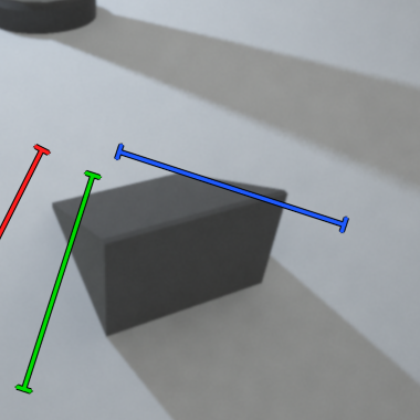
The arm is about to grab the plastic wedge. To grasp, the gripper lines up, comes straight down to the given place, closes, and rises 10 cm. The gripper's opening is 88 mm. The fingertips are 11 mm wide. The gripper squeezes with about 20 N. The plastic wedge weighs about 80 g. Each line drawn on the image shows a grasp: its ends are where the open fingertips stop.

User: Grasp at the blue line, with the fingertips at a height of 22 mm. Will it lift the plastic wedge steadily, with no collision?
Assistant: No.
